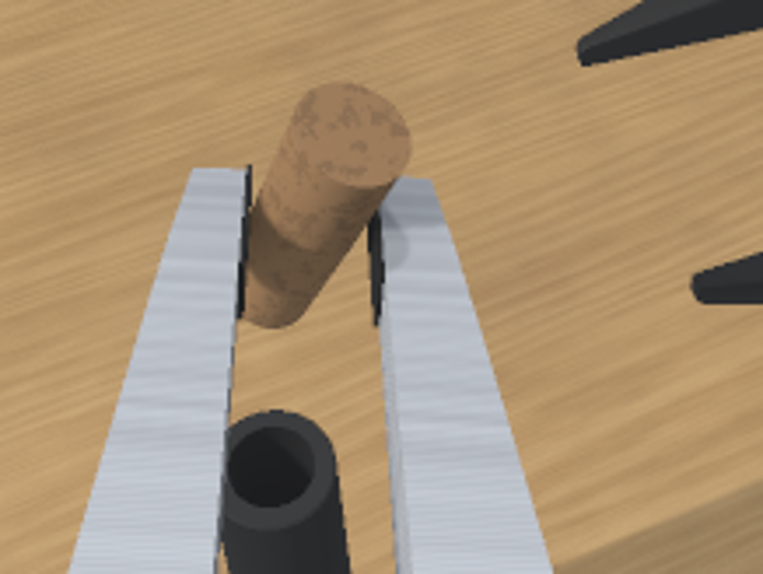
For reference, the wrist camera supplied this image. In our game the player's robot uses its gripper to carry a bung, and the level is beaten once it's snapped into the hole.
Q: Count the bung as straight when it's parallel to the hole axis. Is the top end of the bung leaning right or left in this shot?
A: Right.

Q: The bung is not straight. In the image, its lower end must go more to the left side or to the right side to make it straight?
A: right

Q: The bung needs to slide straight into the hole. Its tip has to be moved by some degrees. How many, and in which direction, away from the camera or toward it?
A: 16.9 degrees, toward the camera.

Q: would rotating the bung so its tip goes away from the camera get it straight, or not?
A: no

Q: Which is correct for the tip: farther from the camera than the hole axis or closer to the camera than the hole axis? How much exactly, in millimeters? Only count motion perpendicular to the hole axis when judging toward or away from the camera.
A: 0 mm

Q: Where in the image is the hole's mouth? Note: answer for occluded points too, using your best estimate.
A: [271, 465]

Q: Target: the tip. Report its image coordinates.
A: [268, 286]

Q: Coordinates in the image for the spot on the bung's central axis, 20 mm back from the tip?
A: [306, 216]

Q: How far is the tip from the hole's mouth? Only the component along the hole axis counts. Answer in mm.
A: 42 mm

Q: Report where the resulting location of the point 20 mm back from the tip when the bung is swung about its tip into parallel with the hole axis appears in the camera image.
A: [251, 186]
